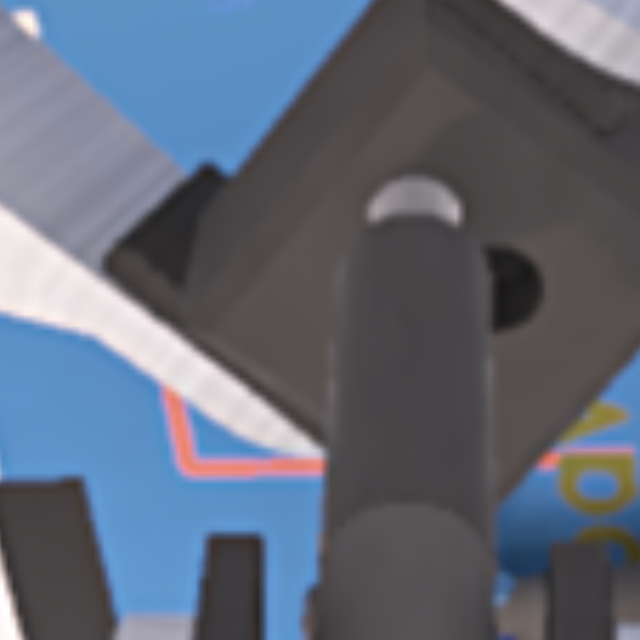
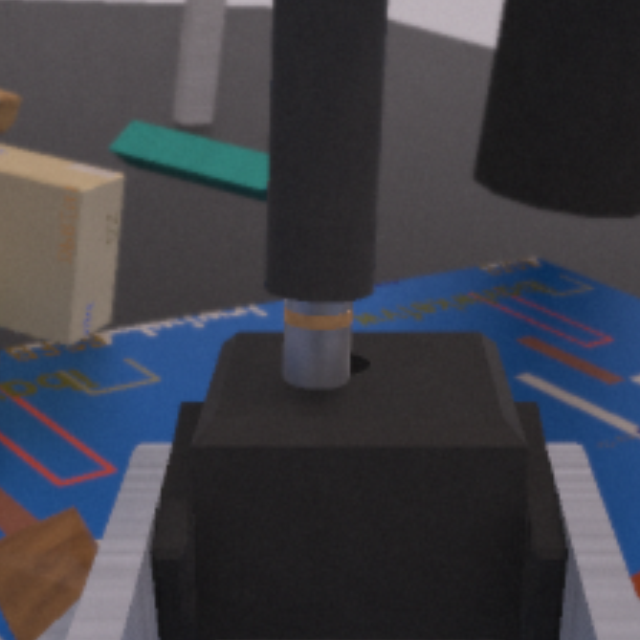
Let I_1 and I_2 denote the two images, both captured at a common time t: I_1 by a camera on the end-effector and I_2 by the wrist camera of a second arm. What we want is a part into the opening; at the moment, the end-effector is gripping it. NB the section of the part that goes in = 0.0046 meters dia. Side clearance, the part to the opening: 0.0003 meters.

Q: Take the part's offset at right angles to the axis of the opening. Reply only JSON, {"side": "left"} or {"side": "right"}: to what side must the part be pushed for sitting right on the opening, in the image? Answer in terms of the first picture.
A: {"side": "right"}
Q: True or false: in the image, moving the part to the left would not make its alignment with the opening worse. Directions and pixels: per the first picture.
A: False
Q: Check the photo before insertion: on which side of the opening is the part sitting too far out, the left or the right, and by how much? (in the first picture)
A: The left, 4.2 mm
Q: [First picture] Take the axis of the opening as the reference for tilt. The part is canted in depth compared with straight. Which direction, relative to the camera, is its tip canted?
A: Toward the camera
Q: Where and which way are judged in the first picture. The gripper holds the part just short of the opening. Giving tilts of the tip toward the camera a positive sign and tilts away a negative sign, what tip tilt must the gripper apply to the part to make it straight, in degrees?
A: -3°
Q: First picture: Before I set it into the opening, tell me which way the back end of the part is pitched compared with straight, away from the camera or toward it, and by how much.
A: Away from the camera by 3°
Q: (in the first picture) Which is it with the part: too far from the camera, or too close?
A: Too close to the camera, 4.7 mm.
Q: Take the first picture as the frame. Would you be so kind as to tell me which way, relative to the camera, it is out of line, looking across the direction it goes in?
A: Toward the camera
